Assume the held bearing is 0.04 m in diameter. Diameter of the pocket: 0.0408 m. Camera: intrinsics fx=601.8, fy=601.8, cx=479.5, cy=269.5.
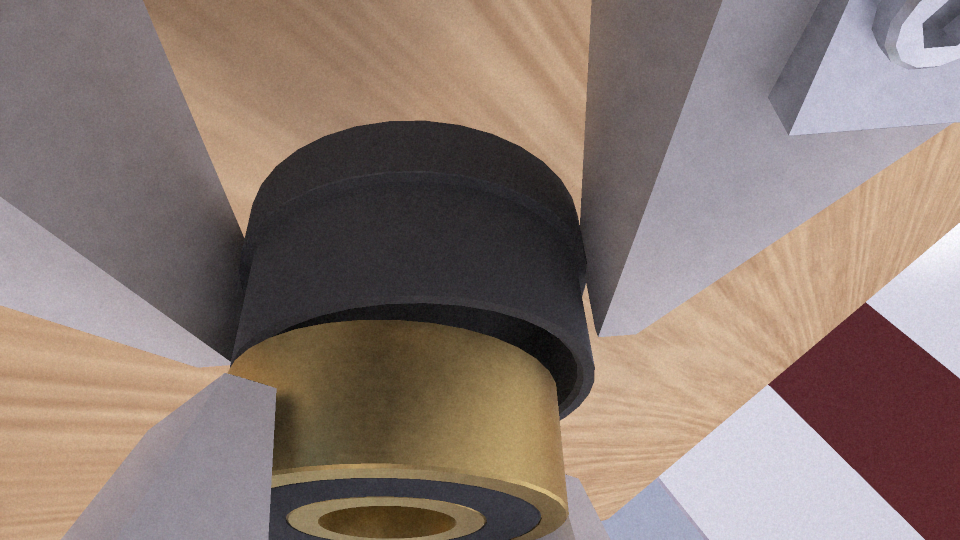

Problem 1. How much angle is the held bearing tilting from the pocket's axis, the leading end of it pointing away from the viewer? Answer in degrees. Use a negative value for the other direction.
-0.9
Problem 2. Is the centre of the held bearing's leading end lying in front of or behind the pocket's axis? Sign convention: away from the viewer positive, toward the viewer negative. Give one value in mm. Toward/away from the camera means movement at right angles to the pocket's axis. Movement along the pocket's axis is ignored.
-0.4
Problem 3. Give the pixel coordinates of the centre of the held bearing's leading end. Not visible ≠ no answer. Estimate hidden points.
(396, 401)
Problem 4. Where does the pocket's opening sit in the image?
(417, 394)
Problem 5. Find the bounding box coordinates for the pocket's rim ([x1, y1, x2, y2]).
[247, 307, 577, 450]
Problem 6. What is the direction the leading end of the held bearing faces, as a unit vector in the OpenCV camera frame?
[-0.02, -0.81, 0.58]
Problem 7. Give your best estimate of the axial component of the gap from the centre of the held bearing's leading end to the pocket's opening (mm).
1.2 mm
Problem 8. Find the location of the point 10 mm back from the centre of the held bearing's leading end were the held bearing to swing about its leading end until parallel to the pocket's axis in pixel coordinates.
(393, 483)
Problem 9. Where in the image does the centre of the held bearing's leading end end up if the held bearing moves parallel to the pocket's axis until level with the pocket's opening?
(396, 392)
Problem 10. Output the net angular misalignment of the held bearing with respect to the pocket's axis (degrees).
2.1°
